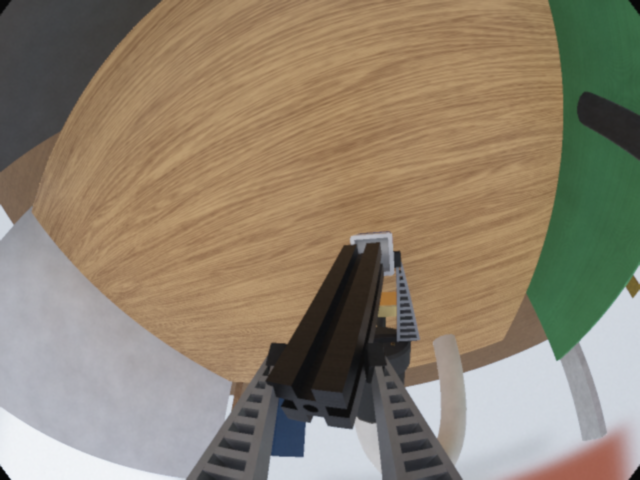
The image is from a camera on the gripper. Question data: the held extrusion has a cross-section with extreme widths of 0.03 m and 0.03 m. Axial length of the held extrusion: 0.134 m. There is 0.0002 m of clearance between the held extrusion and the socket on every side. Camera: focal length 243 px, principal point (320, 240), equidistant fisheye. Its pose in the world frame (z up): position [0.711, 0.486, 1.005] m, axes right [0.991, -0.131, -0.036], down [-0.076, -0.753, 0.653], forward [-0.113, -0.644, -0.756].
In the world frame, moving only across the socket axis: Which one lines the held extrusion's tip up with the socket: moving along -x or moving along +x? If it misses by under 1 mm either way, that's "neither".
+x
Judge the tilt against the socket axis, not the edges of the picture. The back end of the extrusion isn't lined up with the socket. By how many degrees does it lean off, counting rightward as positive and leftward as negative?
-2°
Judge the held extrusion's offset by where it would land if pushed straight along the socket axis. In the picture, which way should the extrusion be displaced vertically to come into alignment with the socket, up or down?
Up
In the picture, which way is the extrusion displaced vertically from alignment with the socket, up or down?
Down
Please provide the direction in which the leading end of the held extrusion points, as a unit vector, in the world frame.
[0.22, -0.33, -0.92]
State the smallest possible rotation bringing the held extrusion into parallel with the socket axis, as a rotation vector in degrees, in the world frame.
[-17, 1, -5]
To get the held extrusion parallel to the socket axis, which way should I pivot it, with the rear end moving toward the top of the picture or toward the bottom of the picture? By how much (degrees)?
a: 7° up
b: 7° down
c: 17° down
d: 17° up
d
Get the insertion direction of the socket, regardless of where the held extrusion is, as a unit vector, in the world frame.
[0.17, -0.60, -0.78]
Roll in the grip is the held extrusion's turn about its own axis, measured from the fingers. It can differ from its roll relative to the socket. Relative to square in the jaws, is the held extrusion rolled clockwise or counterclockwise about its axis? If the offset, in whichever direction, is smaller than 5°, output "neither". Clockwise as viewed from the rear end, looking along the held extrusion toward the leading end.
Counterclockwise
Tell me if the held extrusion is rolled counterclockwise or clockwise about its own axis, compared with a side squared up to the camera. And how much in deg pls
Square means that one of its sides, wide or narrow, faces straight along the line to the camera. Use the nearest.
24° counterclockwise
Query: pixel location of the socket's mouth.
(372, 255)
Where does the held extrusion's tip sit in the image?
(364, 260)
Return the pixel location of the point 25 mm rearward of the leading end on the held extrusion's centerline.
(359, 275)
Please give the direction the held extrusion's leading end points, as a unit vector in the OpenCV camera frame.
[0.30, -0.36, 0.88]
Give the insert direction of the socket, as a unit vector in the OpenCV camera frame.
[0.27, -0.07, 0.96]
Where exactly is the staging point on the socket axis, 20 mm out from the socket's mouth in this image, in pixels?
(370, 258)
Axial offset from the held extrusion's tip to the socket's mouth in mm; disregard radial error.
Unclear from nearly end-on: roughly 12 to 34 mm. A look from the side would settle it.
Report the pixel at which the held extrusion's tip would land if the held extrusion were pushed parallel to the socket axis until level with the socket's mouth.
(366, 257)
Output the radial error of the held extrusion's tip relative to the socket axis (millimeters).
5.7
